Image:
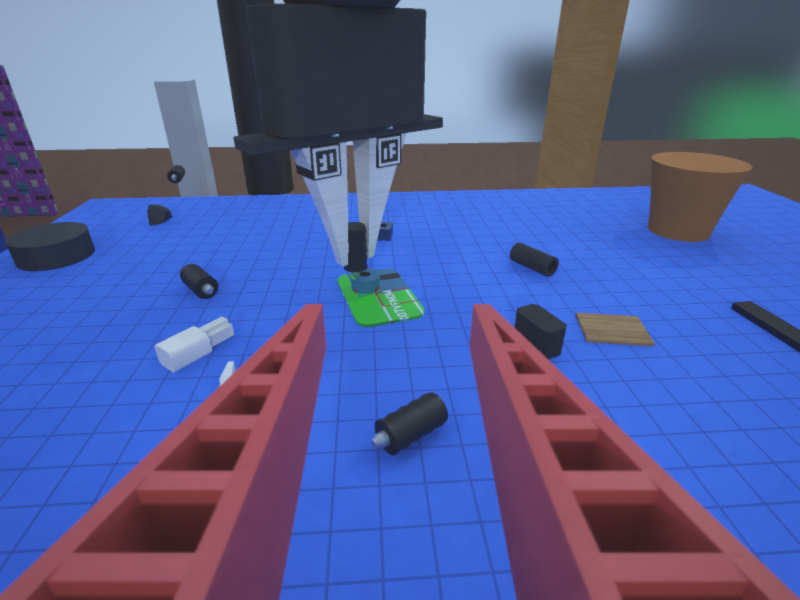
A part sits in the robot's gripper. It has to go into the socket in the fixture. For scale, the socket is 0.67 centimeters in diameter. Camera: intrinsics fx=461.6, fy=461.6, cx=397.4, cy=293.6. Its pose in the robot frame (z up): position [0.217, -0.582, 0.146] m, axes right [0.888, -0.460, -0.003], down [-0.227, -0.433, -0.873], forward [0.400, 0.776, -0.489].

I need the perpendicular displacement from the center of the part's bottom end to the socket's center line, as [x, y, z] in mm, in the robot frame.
[6.4, 0.7, 0.0]
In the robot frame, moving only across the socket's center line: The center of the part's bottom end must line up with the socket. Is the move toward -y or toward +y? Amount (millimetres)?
0.7 mm +y
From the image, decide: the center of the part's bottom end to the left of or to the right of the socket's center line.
Left
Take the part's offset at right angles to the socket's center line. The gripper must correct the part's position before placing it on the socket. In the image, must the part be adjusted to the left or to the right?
To the right
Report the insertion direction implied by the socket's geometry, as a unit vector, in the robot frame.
[0.00, 0.00, -1.00]
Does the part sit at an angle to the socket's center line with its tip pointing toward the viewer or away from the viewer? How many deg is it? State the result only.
0.0 degrees
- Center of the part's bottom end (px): (356, 275)
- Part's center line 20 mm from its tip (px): (354, 246)
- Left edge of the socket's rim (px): (359, 274)
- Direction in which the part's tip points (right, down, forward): [0.00, 0.87, 0.49]
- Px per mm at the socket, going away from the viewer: 0.7
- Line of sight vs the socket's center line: 63.3 degrees
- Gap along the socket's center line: 0.9 mm
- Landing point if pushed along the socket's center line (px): (356, 276)
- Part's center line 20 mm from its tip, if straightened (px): (354, 246)
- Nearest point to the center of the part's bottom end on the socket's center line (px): (365, 272)
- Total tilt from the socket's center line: 0.0 degrees
